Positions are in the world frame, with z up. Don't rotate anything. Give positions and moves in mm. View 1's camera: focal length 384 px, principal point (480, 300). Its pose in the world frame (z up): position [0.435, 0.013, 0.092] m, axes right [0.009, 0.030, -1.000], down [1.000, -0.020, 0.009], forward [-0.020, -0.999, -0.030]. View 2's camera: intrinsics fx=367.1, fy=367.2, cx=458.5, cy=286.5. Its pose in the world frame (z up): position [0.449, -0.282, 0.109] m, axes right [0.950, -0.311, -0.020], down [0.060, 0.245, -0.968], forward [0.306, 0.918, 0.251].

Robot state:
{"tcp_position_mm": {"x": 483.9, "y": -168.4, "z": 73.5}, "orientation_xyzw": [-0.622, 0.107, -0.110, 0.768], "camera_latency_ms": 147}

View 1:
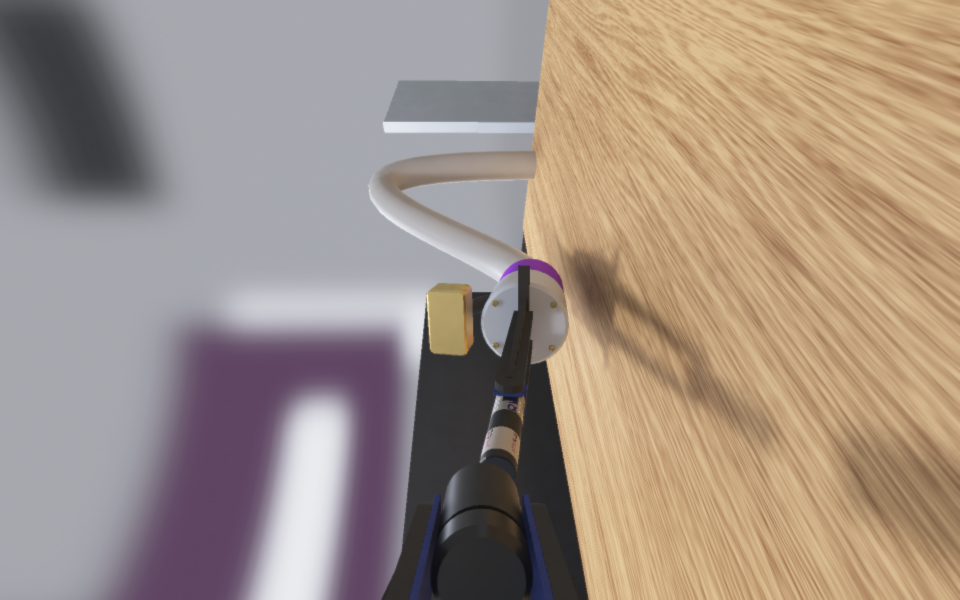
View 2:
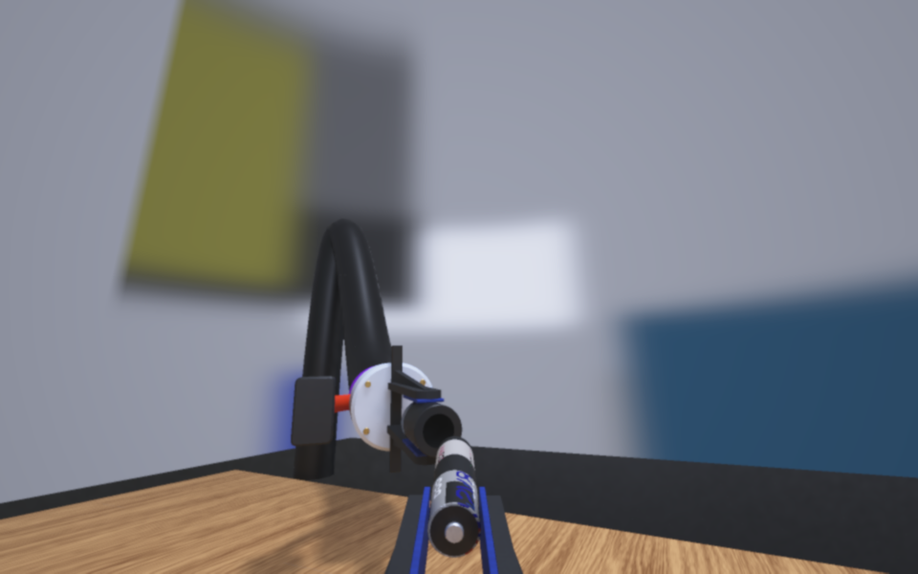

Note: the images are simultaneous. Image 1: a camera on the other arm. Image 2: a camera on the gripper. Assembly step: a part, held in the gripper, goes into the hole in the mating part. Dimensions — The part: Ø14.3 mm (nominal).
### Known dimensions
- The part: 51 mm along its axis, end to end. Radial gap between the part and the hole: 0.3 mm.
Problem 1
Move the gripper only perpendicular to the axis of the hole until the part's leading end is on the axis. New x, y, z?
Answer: {"x": 483.1, "y": -168.6, "z": 79.2}

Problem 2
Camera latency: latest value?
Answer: 147 ms
